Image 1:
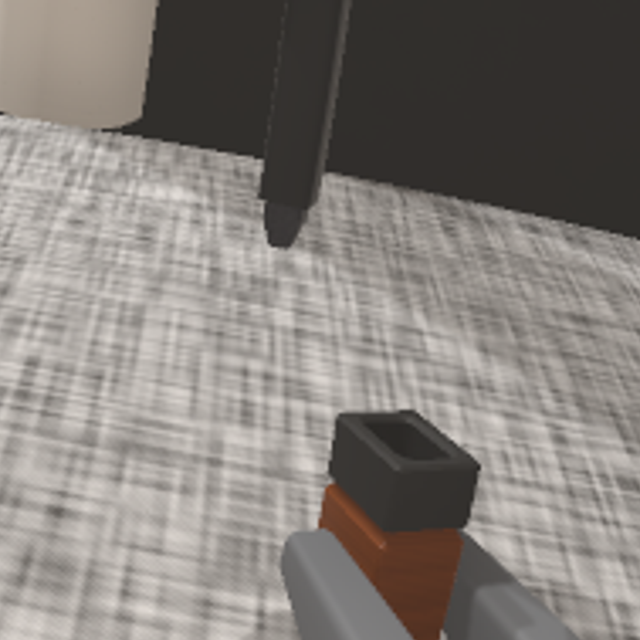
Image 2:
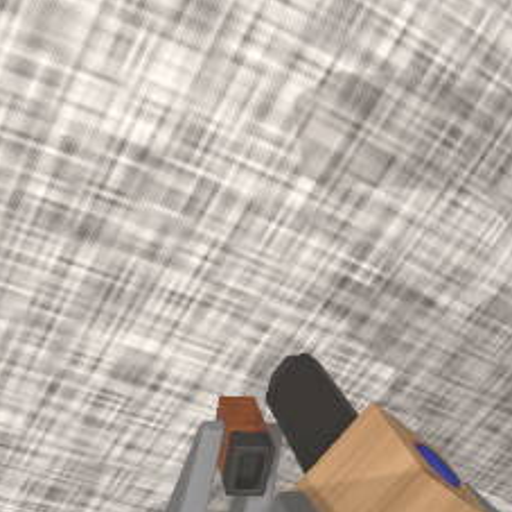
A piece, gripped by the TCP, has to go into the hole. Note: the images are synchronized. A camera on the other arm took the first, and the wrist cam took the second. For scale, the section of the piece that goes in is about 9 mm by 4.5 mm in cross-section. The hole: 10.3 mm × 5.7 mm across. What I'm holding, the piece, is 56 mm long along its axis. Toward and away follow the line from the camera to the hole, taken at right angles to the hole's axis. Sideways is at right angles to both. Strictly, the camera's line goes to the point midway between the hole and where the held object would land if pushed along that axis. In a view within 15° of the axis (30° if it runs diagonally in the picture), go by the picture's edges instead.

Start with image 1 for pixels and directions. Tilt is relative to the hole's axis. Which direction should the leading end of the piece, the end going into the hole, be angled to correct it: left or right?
right

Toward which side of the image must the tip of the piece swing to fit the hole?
Right

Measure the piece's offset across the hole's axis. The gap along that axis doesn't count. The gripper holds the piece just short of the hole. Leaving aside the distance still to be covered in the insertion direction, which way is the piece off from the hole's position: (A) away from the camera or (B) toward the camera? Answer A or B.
A

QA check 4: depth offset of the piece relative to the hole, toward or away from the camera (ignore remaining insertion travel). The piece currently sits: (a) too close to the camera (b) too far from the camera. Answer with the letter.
b

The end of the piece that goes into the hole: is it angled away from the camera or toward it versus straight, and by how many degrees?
Toward the camera, 2°

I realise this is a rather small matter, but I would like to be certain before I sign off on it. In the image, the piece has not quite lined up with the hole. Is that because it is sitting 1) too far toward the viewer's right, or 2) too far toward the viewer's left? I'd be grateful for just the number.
2
